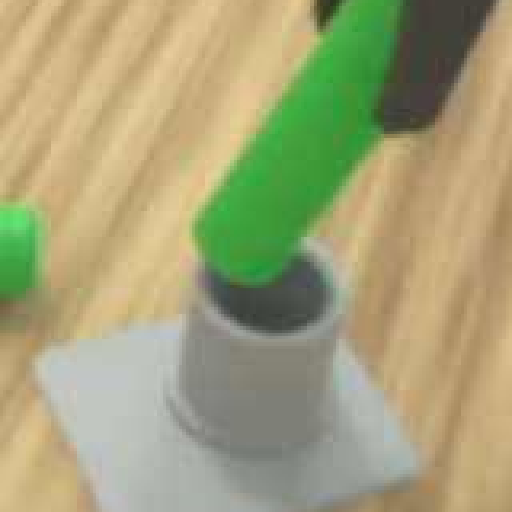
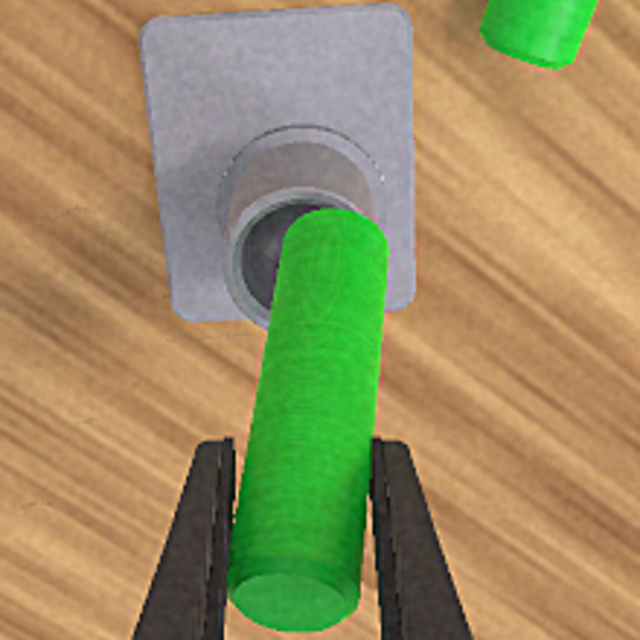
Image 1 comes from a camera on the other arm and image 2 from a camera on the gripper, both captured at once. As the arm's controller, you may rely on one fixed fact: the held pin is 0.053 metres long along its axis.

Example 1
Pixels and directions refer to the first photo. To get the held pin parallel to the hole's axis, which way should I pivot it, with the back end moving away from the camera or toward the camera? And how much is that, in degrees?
4.6 degrees toward
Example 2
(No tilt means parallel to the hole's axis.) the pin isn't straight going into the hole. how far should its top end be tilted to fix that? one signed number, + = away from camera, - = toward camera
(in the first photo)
-4.6°
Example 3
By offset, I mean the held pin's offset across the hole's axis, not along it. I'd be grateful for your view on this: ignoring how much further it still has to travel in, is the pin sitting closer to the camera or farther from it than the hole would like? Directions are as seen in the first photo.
farther
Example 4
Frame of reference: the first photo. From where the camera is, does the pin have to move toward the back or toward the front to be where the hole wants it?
front
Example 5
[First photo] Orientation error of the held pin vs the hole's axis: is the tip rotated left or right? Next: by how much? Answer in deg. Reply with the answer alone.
20.8 degrees left
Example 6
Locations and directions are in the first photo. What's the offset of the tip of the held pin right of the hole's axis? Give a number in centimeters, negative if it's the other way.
-0.59
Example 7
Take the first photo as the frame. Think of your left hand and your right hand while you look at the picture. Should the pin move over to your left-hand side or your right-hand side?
It should move over to the right-hand side.
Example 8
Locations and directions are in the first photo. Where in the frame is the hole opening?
(270, 283)
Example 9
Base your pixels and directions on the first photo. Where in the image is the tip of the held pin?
(231, 250)
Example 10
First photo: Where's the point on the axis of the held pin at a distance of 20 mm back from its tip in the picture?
(303, 152)
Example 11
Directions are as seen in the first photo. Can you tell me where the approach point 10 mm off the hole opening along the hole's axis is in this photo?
(279, 231)
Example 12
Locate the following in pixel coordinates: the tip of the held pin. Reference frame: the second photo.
(336, 243)
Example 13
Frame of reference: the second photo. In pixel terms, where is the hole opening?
(302, 266)
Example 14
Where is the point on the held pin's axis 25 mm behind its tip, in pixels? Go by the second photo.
(317, 390)
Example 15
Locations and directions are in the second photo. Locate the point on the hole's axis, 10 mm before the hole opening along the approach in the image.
(302, 296)
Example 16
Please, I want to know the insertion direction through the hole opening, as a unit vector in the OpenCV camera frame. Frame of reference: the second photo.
[0.00, -0.48, 0.88]
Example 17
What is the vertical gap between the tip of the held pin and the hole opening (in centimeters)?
0.30
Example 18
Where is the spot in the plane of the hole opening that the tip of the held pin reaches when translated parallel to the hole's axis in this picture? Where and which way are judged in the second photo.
(336, 235)
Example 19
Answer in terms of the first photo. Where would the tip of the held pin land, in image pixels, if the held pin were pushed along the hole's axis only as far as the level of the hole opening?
(228, 266)
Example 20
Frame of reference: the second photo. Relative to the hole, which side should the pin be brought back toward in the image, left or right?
Left
